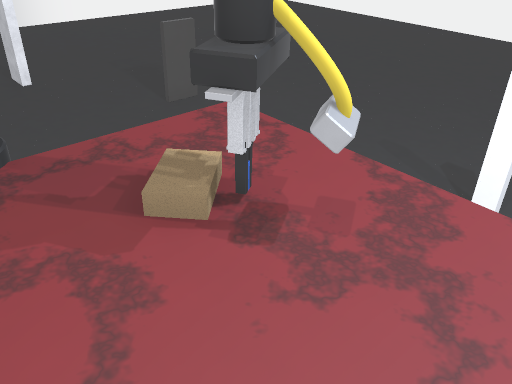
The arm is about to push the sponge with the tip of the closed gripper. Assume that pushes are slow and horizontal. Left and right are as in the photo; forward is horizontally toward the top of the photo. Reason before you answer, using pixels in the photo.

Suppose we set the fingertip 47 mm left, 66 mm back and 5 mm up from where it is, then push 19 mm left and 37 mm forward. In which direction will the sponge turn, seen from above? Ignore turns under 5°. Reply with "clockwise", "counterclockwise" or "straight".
Center of mass: [185, 181]
Path: [190, 219] to [176, 198]
Looking along the push, its line passes 20 mm left of the center of mass.
Pushing on the left turns it clockwise.
Answer: clockwise
